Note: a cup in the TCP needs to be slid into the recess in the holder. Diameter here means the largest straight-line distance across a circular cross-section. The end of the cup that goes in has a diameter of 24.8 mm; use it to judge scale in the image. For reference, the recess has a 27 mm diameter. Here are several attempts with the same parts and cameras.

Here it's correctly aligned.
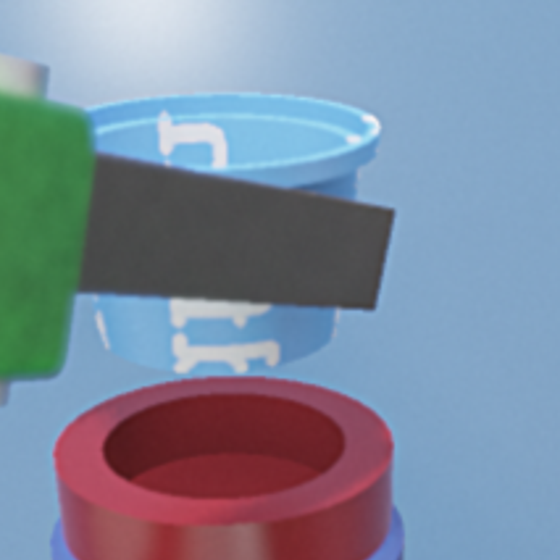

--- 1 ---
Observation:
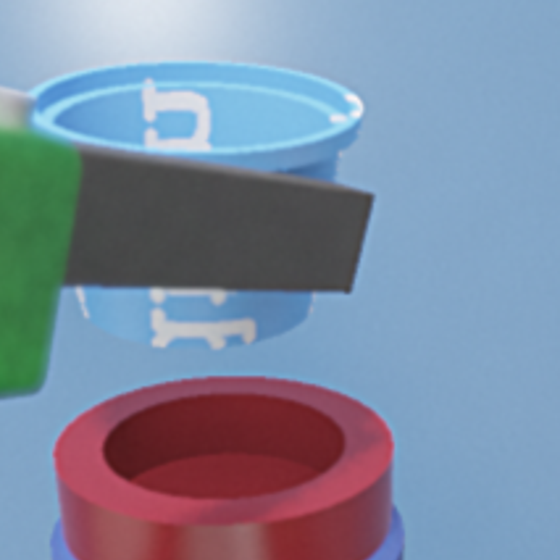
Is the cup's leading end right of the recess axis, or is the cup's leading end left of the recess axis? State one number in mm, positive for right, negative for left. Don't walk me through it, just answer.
-2.1

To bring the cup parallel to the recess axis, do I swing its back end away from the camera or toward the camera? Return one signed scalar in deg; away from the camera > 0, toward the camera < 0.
4
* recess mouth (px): (224, 441)
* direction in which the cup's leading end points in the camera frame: [-0.03, 0.82, 0.57]
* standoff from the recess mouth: 15.4 mm

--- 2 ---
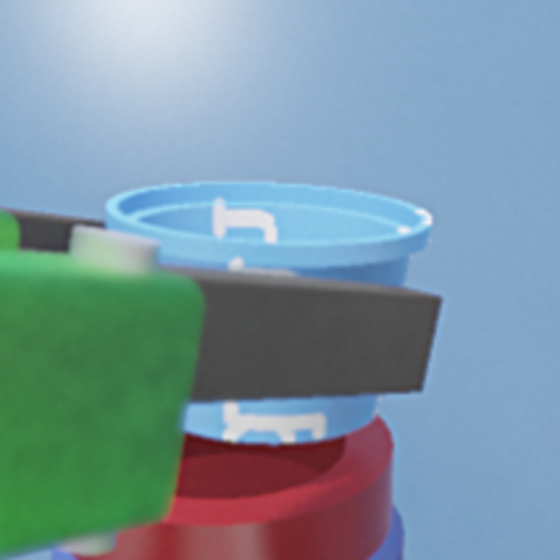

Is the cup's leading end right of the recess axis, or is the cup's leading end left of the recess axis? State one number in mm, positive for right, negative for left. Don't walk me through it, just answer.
4.4

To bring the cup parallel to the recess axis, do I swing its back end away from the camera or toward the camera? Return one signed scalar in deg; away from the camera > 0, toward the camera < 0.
-5
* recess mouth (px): (224, 441)
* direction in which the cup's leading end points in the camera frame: [-0.05, 0.90, 0.44]
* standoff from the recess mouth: 5.1 mm

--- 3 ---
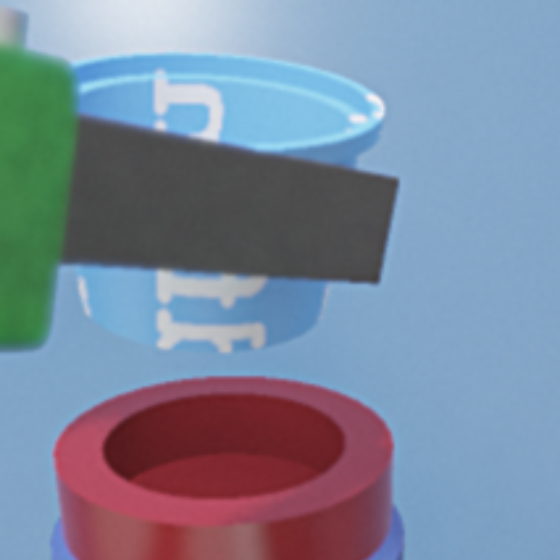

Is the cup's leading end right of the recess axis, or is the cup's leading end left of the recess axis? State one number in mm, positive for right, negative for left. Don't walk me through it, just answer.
-1.5

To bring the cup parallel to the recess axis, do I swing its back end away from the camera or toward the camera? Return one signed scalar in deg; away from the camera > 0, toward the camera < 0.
4
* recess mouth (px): (224, 441)
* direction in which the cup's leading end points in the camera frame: [-0.07, 0.82, 0.57]
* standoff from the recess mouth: 16.9 mm

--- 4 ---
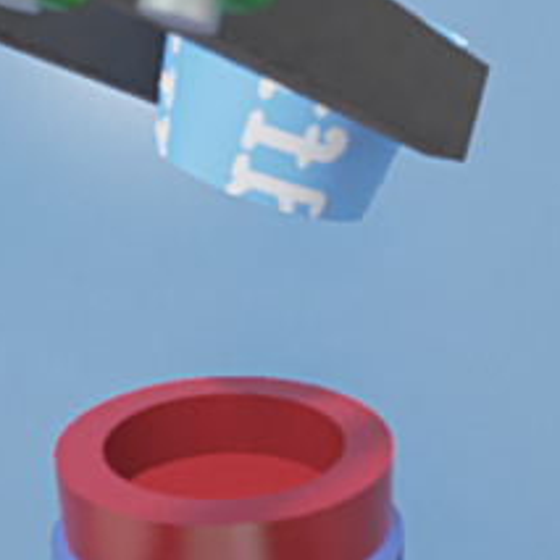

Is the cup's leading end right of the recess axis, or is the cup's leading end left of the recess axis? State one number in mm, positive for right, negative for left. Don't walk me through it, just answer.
5.2

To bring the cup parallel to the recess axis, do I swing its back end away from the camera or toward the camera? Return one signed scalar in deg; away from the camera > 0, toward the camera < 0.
-2
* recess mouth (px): (224, 441)
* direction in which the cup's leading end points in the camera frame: [-0.32, 0.83, 0.45]
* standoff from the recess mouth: 24.6 mm

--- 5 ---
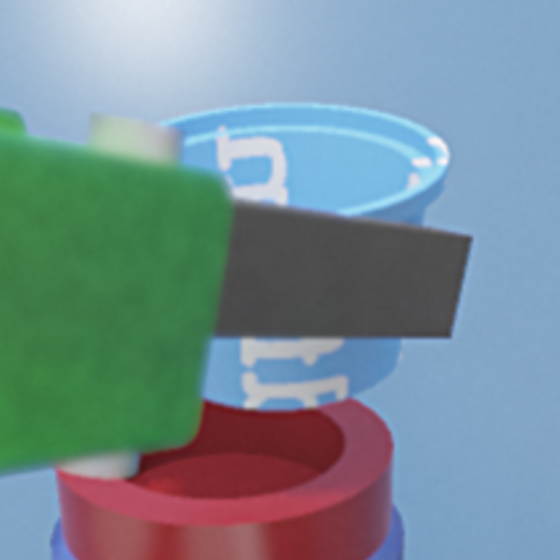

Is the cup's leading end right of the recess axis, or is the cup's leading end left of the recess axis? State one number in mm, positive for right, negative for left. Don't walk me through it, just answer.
6.6

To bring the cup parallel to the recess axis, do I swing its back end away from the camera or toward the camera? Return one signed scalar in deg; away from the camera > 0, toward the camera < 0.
5
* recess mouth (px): (224, 441)
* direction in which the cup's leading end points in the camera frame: [0.03, 0.80, 0.60]
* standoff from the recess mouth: 11.5 mm

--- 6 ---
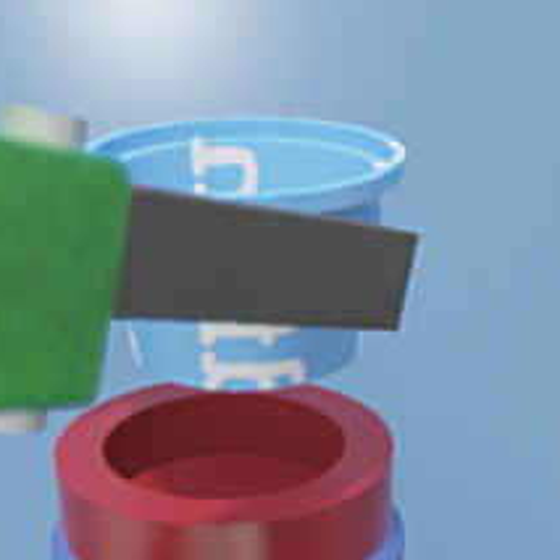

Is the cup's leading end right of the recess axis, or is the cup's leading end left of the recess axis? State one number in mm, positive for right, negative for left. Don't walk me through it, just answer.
2.9

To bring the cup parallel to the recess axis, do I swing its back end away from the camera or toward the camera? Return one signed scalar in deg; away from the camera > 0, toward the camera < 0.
0
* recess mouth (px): (224, 441)
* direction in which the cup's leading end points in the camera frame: [0.01, 0.85, 0.52]
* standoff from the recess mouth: 10.2 mm

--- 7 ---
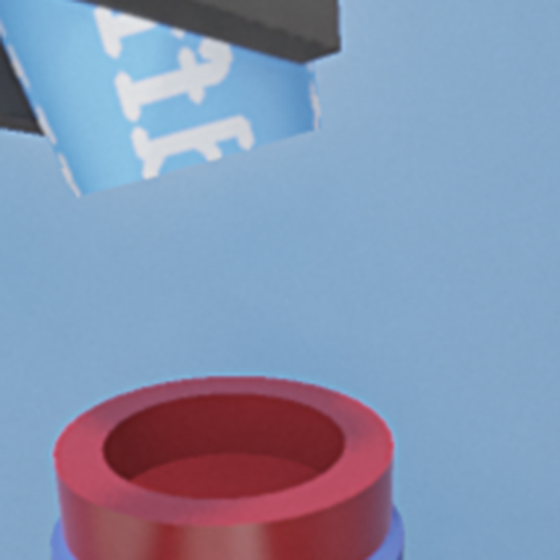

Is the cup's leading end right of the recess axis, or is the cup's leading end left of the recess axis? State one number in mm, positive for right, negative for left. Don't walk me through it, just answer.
-1.4

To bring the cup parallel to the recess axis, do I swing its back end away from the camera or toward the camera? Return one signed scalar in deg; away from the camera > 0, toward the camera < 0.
-13
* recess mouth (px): (224, 441)
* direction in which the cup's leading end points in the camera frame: [0.26, 0.91, 0.32]
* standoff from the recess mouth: 30.7 mm
